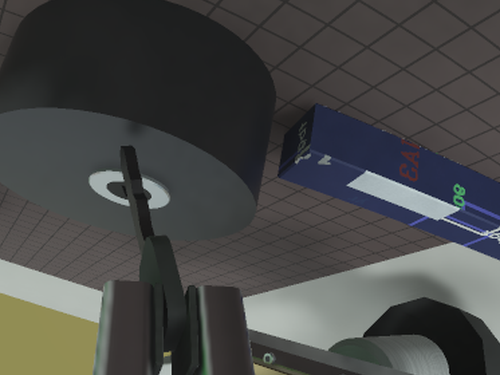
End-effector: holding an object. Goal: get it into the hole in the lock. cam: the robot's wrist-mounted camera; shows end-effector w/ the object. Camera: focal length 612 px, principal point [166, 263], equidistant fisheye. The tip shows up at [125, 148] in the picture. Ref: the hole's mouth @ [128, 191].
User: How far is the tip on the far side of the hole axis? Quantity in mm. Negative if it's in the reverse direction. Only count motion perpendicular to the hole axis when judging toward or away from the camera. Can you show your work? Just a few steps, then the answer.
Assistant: Tip at [125, 148], hole at [128, 191]
Gap along the axis ≈ 1.0 mm
Pushed straight in, it lands at [126, 145]
Its miss has a component of 43.9 px nearer to the camera
Scale that way ≈ 1.5 px/mm
Offset = 43.9 / 1.5 = 29.3 mm
Final answer: -29.3
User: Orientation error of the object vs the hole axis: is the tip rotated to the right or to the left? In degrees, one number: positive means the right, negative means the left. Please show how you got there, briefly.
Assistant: Tip at [125, 148]
50 mm back along its center line: [171, 339]
If it were straight, that would be at [70, 352]
The difference has a component of 90.4 px to the right
At about 4.82 px/mm, that's 90.4 / 4.82 = 18.8 mm
Its rear end leans asin(18.8 / 50) = 22° that way, so its tip points to the left
Final answer: -22
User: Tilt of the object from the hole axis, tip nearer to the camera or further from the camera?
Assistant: further
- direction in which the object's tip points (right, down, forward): [-0.21, -0.85, 0.48]
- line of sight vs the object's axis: 50°
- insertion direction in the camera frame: [0.22, -0.94, 0.27]
